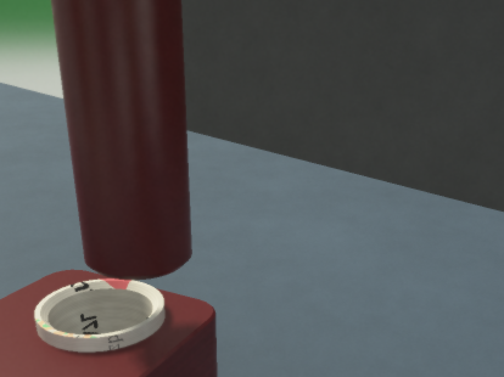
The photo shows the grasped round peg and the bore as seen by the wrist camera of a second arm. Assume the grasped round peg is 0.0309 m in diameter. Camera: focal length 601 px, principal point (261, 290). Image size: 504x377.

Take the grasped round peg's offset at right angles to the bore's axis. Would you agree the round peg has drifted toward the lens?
Yes
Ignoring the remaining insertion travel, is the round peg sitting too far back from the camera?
No.
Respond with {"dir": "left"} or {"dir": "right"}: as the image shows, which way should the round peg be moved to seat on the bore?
{"dir": "left"}
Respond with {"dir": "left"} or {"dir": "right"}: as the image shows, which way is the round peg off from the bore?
{"dir": "right"}
